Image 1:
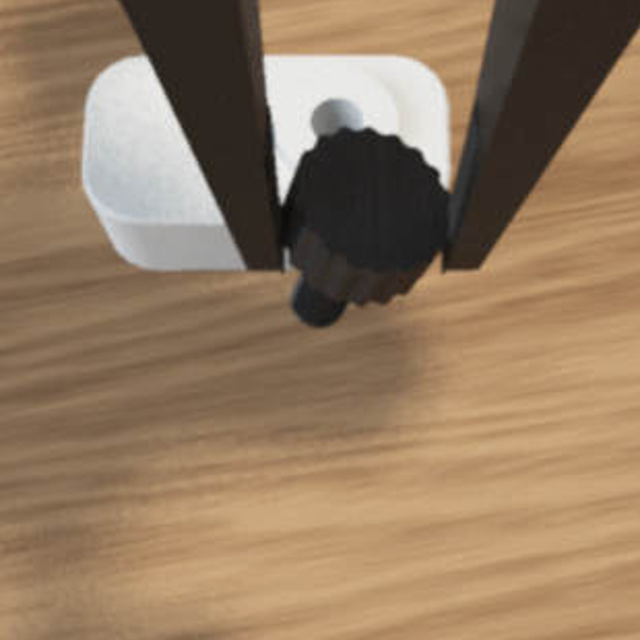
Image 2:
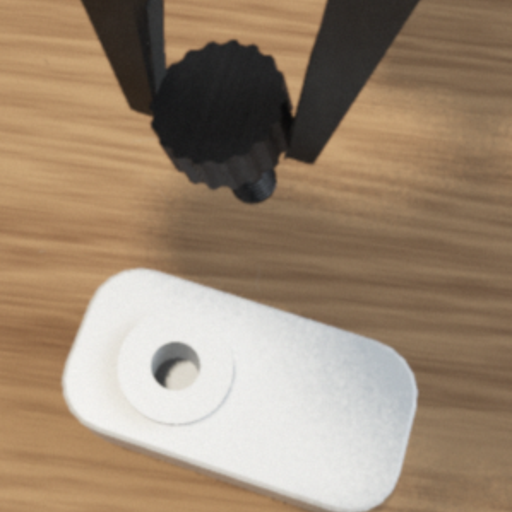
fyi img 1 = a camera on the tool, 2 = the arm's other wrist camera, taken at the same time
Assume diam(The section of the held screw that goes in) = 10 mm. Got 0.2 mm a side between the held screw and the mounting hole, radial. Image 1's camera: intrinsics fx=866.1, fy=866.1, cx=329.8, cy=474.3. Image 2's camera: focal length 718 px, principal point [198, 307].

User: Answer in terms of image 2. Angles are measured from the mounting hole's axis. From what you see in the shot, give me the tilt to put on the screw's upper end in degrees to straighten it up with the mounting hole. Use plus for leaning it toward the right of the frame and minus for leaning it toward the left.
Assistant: 17°
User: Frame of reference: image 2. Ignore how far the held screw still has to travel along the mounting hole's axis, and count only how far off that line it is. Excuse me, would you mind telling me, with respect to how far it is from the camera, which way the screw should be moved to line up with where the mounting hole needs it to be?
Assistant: Nearer the camera
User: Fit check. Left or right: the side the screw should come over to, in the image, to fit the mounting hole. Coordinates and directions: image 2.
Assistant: Left
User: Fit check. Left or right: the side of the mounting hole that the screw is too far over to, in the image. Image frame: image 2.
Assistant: Right
